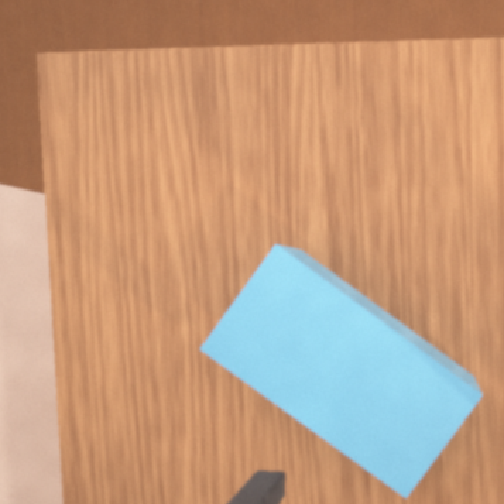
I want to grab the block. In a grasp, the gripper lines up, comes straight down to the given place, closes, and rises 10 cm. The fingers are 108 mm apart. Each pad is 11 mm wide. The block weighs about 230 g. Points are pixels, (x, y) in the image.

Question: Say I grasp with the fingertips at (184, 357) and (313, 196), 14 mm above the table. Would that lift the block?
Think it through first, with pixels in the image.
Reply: Way in: clear.
Between the pads: nothing. They close 3 mm to the side of it.
Answer: No
